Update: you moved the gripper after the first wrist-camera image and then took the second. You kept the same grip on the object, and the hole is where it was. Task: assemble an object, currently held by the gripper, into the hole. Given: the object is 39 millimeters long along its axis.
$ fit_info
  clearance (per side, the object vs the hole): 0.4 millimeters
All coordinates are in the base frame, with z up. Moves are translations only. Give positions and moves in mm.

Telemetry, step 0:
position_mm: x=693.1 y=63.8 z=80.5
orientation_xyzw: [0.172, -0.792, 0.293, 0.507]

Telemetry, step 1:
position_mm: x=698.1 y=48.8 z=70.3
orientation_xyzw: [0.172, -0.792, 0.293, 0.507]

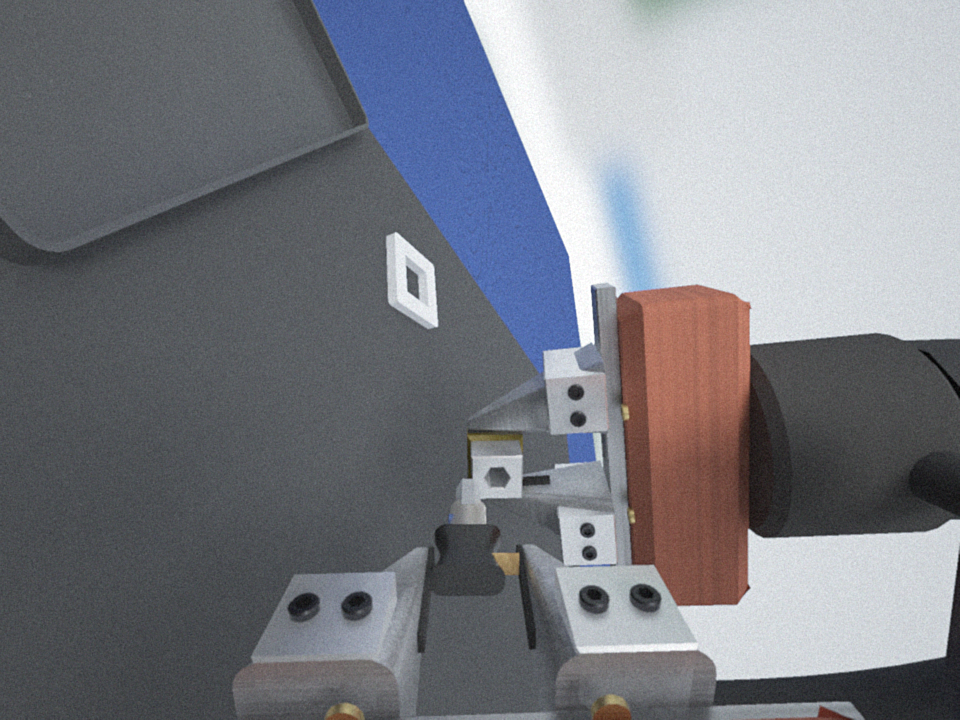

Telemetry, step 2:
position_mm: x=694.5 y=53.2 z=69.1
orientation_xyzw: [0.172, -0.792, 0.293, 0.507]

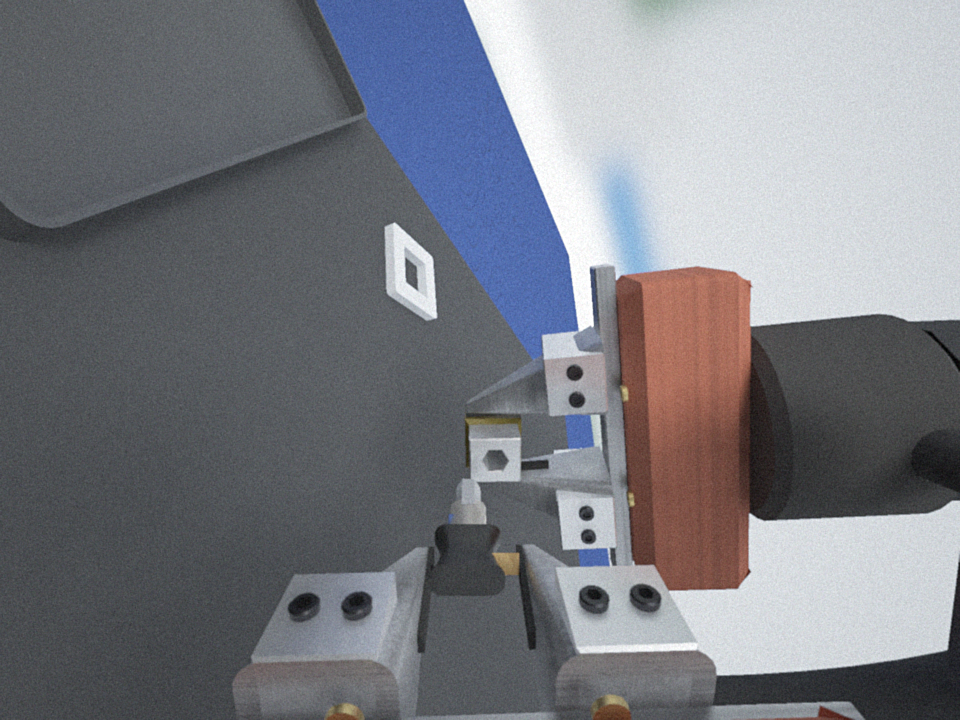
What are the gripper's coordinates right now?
x=694.5 y=53.2 z=69.1
